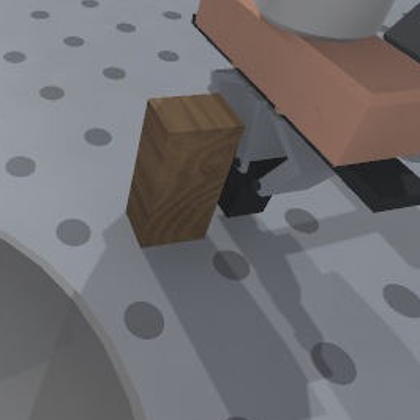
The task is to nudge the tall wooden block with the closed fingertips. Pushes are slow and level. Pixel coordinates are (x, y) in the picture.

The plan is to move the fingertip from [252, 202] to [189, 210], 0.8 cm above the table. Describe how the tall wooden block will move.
It slides along with almost no turn.
